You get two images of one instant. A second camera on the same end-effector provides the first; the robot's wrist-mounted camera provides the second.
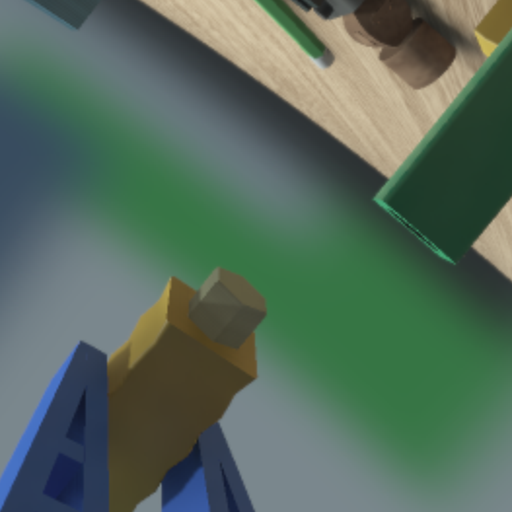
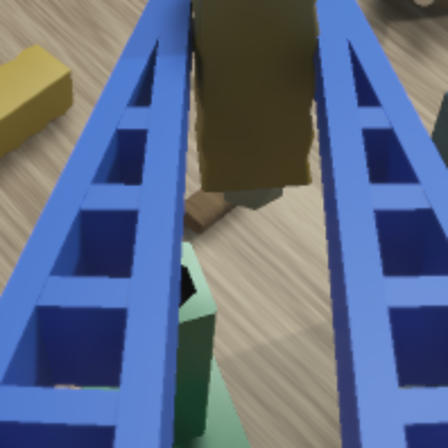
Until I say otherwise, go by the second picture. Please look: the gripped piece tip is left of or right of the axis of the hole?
Right
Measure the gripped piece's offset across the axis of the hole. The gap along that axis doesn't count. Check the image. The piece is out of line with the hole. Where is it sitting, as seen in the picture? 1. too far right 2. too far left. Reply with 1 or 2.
1
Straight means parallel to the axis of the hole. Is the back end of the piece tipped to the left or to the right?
left
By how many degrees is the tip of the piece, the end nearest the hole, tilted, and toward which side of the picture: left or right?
4° to the right
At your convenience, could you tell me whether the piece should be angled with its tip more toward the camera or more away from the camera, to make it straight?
Away
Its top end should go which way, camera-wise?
Toward the camera.
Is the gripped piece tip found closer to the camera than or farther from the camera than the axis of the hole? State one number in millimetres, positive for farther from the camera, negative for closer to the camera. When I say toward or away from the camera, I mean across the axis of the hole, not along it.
+4
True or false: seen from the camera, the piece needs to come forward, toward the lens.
True
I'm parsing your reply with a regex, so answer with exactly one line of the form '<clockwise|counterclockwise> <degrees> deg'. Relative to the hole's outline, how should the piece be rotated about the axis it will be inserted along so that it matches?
counterclockwise 15 deg
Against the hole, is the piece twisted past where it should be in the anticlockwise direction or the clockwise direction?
clockwise
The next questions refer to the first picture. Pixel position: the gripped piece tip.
[242, 289]
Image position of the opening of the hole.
[413, 230]
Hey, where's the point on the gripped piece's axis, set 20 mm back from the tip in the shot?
[155, 394]
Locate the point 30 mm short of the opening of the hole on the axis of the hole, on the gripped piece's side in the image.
[266, 403]
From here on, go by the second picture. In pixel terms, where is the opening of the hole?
[165, 285]
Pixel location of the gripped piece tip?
[251, 188]
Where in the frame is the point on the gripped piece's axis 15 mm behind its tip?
[251, 102]
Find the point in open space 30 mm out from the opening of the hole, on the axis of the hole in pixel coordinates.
[167, 164]
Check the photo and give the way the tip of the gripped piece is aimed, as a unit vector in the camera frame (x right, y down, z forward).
[0.00, 0.82, 0.57]
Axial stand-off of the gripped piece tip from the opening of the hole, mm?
20 mm
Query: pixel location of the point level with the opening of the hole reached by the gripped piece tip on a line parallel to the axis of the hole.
[241, 266]
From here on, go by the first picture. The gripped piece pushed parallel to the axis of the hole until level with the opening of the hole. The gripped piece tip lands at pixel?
[340, 169]
